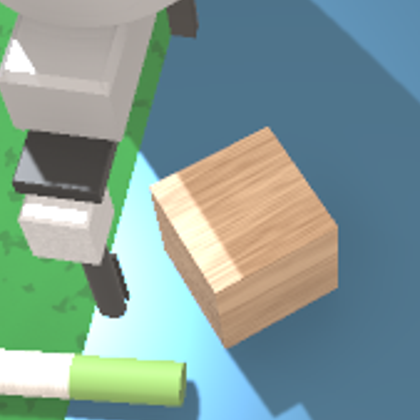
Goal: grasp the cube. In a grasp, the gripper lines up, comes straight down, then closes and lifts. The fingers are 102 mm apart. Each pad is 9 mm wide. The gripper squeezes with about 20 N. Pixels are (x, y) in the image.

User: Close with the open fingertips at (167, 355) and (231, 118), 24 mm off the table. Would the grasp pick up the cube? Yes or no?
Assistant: No
